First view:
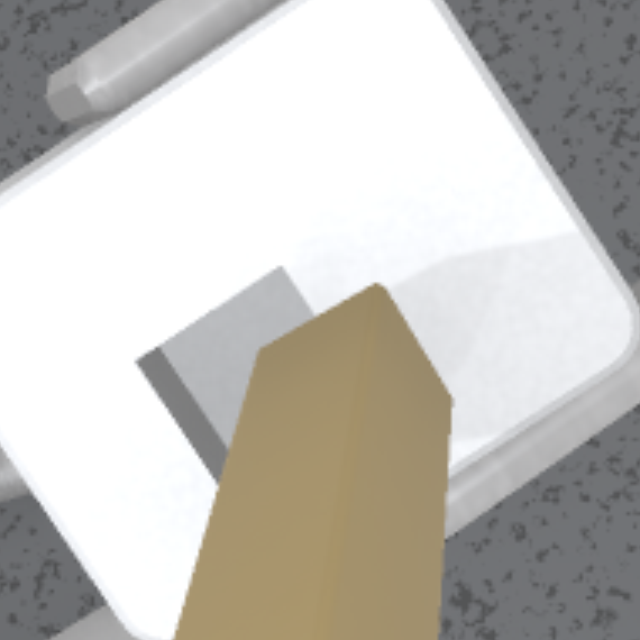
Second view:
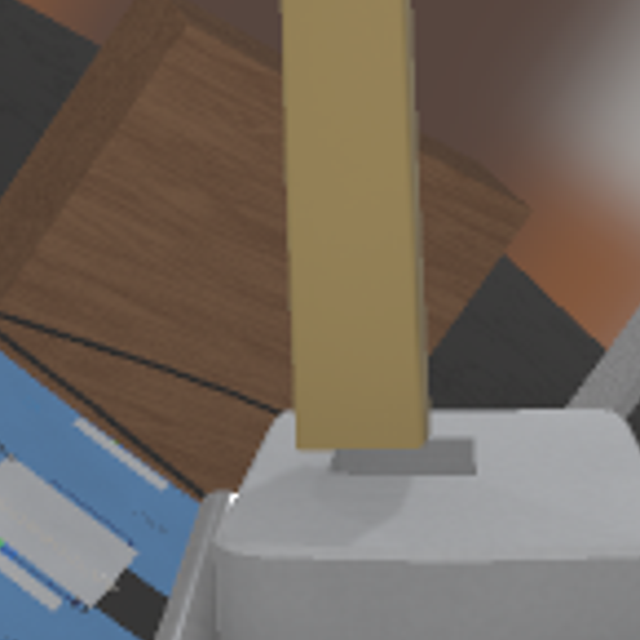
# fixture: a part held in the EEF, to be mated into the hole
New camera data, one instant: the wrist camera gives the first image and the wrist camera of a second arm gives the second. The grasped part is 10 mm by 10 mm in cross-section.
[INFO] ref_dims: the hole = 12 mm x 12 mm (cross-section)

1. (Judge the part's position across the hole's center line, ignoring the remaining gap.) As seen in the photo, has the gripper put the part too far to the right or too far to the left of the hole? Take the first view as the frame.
It has put it too far to the right.
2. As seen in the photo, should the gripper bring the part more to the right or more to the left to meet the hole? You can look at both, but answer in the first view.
It should bring it more to the left.
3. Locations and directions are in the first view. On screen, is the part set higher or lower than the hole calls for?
higher
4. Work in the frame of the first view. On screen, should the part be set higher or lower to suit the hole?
lower
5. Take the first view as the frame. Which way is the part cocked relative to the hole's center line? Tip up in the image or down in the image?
up
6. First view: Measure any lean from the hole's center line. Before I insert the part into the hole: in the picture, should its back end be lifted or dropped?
Lifted
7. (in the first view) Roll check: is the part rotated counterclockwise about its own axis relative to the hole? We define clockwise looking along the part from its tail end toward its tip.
no
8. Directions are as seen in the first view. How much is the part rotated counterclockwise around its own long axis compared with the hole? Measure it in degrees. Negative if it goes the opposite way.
-2
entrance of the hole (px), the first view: (256, 385)
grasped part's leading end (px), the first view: (354, 378)
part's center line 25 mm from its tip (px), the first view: (336, 484)
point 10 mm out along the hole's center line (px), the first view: (256, 408)
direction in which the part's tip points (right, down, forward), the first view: [0.13, -0.29, 0.95]
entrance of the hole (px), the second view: (404, 455)
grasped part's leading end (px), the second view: (365, 440)
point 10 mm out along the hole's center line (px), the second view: (403, 343)
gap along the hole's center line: 3.0 mm
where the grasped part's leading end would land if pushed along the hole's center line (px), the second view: (365, 474)
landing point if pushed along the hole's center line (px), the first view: (352, 372)
